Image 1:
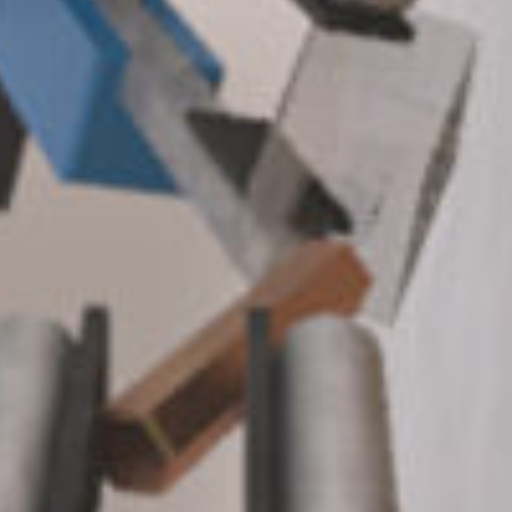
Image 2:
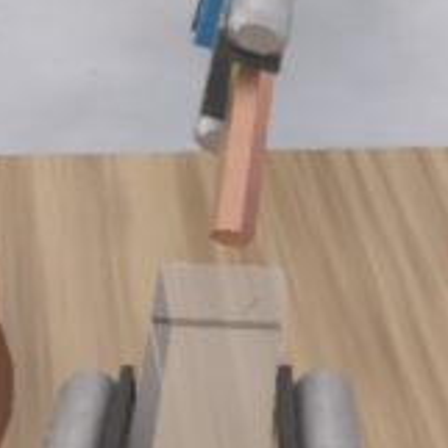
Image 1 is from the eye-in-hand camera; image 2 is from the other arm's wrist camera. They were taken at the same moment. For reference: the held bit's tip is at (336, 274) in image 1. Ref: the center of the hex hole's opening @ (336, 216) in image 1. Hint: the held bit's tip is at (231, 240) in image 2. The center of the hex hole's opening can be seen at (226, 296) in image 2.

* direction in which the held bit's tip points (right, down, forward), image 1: [0.44, -0.23, 0.87]
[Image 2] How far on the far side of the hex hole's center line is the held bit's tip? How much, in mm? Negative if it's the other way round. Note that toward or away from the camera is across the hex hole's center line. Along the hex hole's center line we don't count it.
+2
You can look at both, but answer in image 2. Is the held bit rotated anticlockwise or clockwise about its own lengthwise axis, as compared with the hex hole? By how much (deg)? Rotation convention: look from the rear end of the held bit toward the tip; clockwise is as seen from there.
clockwise, 3.0°
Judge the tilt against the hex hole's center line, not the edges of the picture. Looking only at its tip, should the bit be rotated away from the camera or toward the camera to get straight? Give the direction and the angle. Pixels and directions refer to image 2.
Toward the camera, 17.0°
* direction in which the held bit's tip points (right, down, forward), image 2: [-0.11, 0.91, -0.40]
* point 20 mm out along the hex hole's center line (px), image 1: (306, 313)
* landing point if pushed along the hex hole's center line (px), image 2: (223, 302)
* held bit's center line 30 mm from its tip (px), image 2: (251, 80)
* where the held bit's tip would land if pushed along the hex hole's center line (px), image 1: (353, 217)
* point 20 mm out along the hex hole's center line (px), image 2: (238, 198)
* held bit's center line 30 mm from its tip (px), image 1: (174, 415)
